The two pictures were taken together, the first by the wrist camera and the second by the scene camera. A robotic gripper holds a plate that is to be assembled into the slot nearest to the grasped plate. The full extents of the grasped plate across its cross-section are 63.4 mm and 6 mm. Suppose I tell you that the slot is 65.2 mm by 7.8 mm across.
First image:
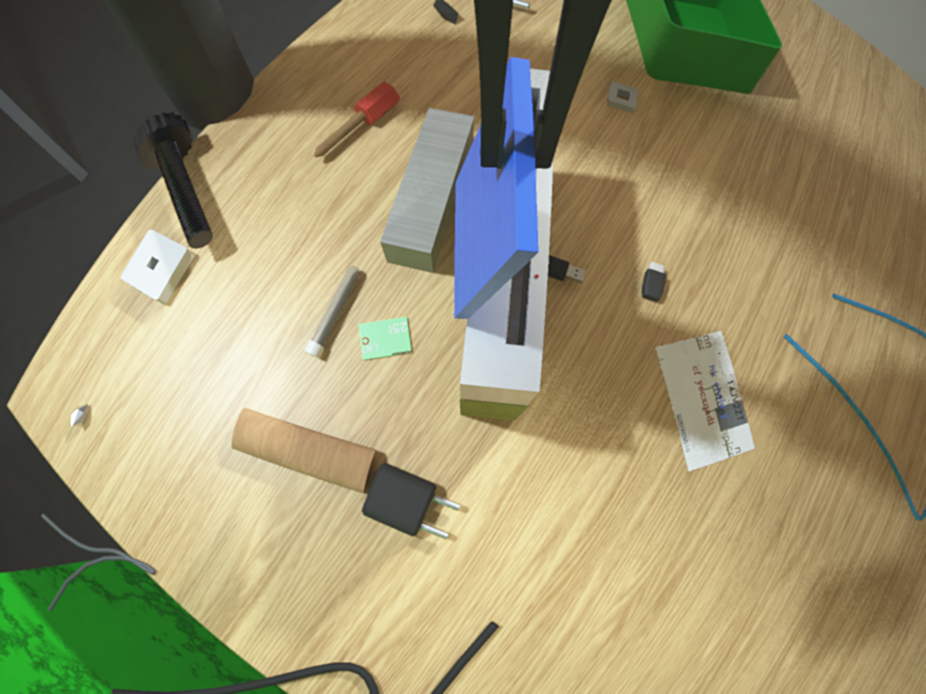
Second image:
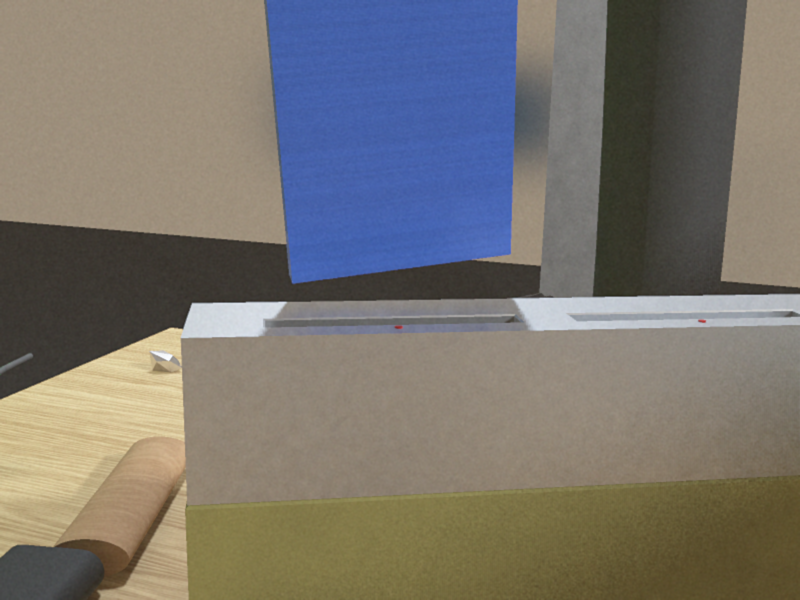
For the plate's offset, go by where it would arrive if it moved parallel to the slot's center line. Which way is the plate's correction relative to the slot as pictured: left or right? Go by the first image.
Right
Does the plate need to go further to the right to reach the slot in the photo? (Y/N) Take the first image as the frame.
Y
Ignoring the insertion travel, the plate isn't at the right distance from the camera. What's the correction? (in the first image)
Bring it closer to the camera.
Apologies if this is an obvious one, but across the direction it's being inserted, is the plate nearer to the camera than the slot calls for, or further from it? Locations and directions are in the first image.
further
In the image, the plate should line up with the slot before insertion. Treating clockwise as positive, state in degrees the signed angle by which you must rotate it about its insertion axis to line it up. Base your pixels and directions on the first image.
+6°
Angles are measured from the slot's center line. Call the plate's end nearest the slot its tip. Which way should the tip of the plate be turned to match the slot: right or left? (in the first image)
Right
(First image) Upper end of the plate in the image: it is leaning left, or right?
right
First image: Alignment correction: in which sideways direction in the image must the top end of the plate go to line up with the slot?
Left
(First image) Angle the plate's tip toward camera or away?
toward
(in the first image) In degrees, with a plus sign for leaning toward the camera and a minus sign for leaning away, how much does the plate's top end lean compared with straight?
+4°
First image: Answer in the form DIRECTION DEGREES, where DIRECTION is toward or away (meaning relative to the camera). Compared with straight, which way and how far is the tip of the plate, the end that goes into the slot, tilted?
away 4
